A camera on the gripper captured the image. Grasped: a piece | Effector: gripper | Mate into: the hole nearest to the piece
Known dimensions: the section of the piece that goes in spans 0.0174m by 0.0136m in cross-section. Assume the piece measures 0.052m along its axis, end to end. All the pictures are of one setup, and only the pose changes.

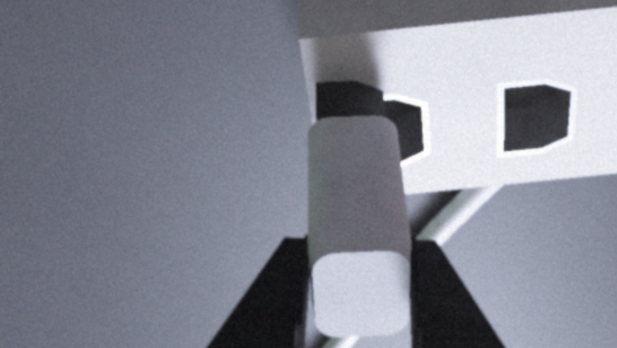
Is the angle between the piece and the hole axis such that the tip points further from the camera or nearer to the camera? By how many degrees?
5° further

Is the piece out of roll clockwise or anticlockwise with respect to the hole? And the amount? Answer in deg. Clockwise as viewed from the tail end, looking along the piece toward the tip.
5° clockwise

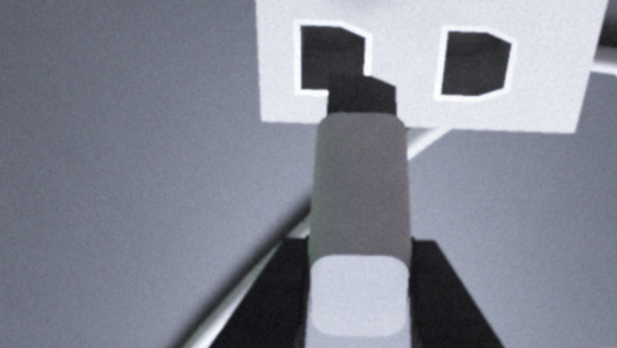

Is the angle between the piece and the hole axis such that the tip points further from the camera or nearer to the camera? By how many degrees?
4° further

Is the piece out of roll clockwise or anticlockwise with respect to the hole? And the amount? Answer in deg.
1° anticlockwise

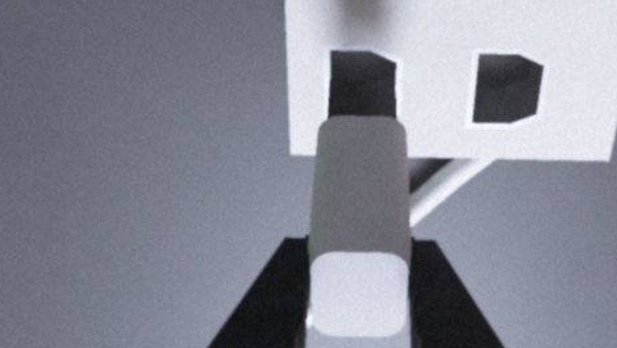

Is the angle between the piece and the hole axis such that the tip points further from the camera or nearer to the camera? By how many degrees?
0°

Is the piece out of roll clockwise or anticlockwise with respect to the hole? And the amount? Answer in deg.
0°

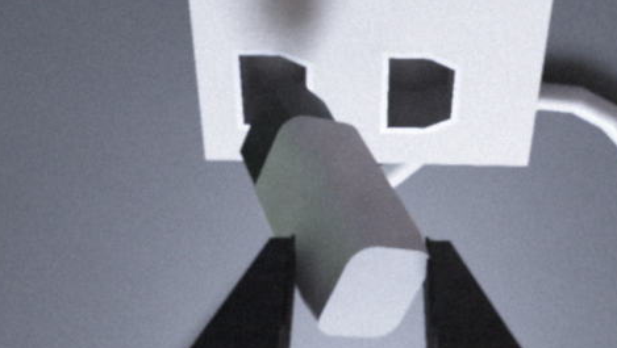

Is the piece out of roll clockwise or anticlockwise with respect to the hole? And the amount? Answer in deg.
24° clockwise

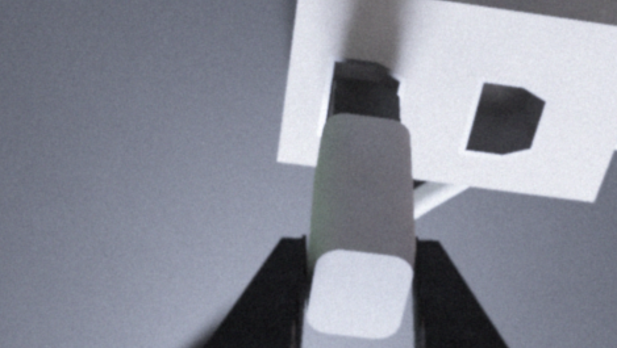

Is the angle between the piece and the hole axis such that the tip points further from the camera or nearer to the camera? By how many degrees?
0°

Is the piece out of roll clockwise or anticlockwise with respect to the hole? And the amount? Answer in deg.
0°

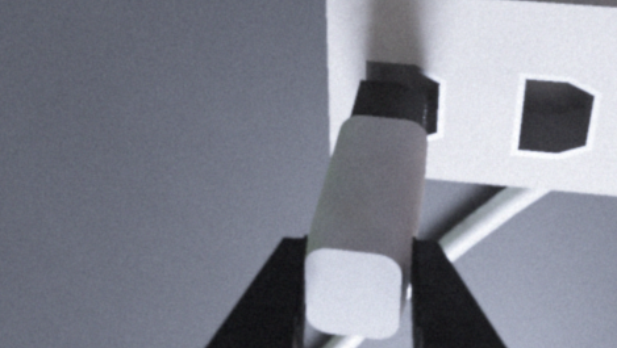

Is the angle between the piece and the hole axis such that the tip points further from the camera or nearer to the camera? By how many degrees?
0°

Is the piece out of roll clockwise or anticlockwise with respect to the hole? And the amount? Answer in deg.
1° clockwise

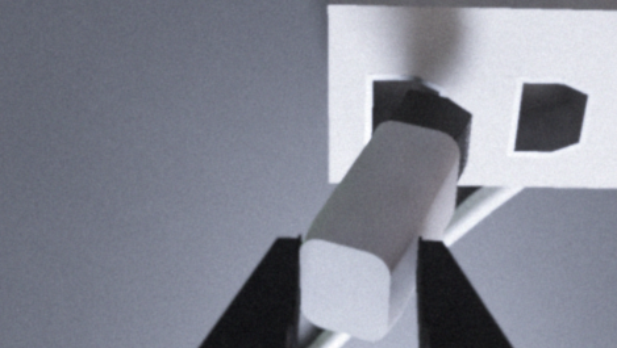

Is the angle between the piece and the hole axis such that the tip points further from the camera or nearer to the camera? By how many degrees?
5° further

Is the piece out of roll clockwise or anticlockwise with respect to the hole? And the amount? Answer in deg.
0°

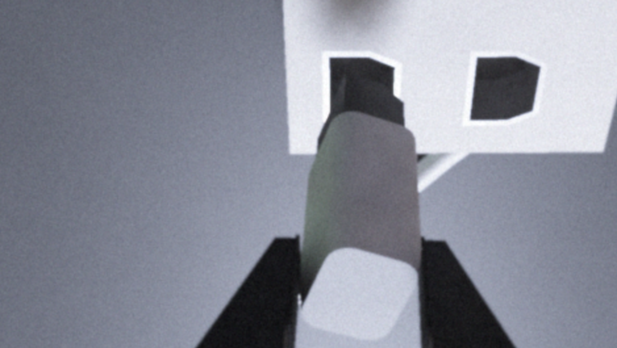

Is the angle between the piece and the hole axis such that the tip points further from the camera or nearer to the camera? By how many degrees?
6° further

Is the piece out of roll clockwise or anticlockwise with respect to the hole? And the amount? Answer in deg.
20° clockwise
